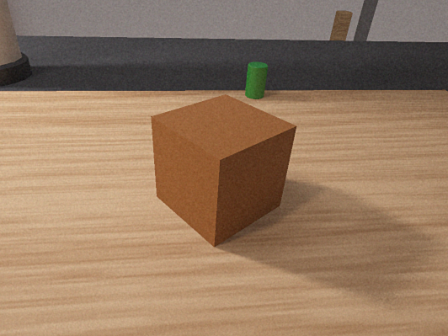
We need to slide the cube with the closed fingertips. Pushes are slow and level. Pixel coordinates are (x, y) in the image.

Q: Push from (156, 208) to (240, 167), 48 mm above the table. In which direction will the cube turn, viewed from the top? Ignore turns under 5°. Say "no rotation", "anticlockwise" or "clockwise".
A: anticlockwise
